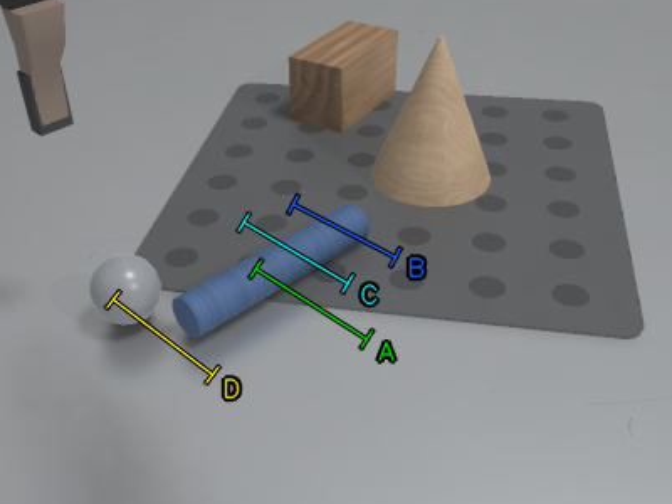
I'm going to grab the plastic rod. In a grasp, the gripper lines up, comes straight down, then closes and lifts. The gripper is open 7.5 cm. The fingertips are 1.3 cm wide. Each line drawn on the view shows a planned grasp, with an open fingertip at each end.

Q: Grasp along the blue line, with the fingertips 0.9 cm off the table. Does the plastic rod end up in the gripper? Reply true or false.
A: true
